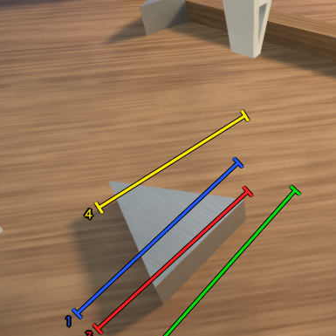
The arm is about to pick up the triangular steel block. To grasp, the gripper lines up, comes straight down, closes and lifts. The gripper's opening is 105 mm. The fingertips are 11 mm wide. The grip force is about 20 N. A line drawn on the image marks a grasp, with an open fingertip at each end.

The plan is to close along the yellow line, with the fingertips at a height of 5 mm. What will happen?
A finger catches its edge, and pushes it aside.
